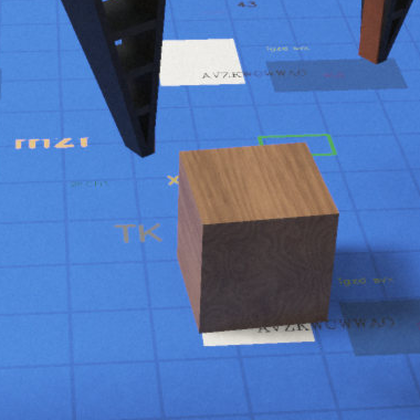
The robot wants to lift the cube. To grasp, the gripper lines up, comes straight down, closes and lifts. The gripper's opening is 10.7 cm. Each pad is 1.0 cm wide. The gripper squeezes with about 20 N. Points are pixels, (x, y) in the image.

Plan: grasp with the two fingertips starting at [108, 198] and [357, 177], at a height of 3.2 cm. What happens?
It's held firmly, and lifts cleanly.
